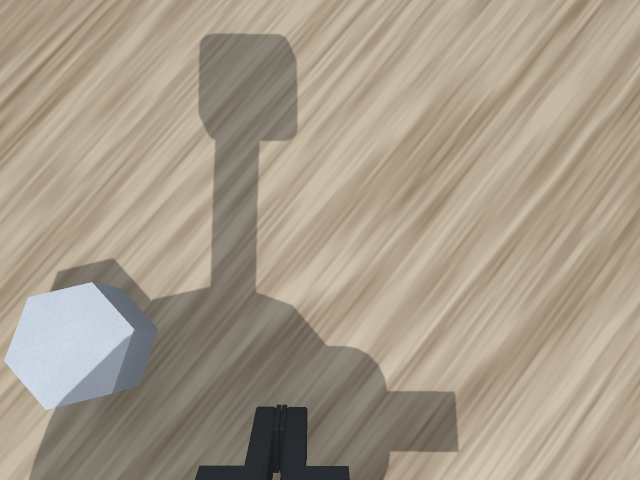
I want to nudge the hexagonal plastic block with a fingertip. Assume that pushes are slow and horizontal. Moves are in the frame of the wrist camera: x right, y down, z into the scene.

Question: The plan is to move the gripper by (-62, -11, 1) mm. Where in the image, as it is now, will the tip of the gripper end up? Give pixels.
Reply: (88, 390)

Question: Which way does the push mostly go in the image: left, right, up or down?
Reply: left

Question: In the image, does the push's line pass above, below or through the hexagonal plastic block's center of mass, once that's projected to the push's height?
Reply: Below it

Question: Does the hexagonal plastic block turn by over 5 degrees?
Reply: Yes
